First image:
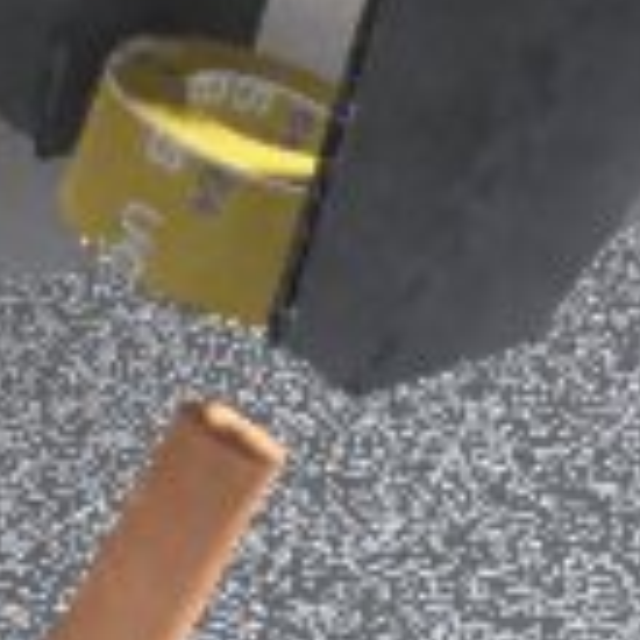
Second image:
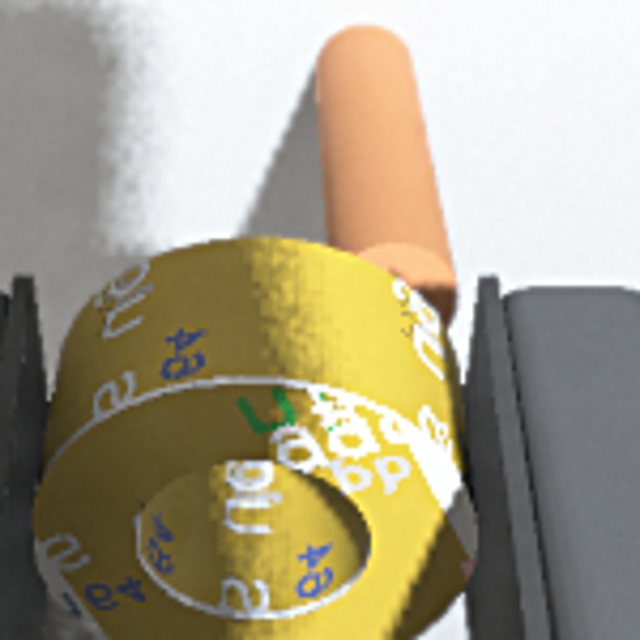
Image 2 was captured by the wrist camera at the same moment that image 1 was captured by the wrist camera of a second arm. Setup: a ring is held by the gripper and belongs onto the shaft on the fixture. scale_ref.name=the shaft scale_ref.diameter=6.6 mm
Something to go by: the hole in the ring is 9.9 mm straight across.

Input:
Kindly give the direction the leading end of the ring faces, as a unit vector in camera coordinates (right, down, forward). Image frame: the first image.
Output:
[-0.32, 0.88, 0.34]
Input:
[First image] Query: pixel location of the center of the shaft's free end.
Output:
[232, 431]
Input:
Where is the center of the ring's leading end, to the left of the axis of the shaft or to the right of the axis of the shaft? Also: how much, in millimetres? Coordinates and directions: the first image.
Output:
6 mm left
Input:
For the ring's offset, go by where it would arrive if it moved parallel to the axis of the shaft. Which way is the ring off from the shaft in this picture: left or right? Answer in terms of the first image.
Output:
left
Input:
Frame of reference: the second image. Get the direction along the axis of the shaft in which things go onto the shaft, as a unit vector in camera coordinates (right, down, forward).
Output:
[0.01, -0.34, 0.94]
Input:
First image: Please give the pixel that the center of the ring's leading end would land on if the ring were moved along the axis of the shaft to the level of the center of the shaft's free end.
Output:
[154, 365]
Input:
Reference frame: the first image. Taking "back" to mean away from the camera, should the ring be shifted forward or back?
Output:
forward
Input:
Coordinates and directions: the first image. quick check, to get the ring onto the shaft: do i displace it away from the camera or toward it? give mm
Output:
toward the camera, 4 mm
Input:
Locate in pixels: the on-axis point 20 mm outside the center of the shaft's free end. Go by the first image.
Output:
[401, 122]
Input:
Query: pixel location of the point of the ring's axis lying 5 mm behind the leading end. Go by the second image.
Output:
[255, 471]
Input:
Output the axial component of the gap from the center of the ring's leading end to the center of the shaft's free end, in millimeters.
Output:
8
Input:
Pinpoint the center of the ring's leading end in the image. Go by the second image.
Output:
[258, 385]
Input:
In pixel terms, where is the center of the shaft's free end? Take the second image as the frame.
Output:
[394, 299]
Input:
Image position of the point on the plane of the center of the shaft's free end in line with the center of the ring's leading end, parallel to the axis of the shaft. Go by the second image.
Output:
[259, 294]
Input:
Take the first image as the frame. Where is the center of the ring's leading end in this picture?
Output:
[216, 250]
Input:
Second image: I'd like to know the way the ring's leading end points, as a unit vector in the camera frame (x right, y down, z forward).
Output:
[0.03, -0.51, 0.86]
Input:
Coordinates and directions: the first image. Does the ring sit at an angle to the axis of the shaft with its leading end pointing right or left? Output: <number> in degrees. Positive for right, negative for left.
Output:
7
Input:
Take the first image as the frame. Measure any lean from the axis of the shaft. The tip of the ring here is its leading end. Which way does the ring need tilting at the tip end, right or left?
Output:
Left
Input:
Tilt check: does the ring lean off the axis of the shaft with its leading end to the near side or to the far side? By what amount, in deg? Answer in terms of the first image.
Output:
9° to the far side
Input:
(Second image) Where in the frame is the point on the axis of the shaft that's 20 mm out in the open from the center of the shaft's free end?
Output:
[432, 580]
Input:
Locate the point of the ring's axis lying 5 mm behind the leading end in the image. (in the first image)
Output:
[245, 173]
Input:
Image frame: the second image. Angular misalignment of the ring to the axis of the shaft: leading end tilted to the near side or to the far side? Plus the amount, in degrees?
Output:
11° to the near side
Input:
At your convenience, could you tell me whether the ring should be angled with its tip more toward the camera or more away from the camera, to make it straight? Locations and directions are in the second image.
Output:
Away
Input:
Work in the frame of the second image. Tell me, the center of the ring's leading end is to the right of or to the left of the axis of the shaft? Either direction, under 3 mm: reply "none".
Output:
left
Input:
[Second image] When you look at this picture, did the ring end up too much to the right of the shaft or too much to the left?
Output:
left
